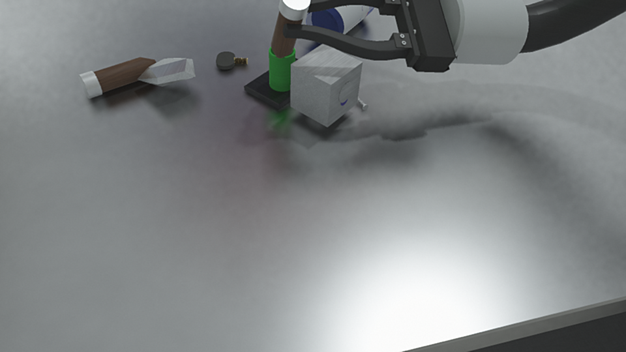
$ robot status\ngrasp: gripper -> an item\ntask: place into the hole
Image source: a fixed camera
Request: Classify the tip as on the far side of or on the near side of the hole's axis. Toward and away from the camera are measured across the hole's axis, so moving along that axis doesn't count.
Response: Near side

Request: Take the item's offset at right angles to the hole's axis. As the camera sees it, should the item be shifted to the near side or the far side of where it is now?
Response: the far side

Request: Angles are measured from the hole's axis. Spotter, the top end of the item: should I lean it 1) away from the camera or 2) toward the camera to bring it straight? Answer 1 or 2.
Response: 1

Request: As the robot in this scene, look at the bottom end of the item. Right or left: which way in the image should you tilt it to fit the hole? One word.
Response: right

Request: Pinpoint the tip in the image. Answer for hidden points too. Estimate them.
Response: (279, 54)

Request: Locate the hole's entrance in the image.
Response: (282, 50)

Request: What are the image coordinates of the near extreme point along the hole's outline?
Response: (282, 56)

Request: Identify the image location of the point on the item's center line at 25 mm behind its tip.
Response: (284, 39)

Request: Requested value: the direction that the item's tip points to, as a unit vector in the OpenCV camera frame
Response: [-0.24, 0.40, 0.89]

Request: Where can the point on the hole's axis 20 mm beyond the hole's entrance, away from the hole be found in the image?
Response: (282, 33)

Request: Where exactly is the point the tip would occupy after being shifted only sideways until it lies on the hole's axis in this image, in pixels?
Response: (282, 48)

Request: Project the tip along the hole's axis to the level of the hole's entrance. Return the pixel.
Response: (279, 56)
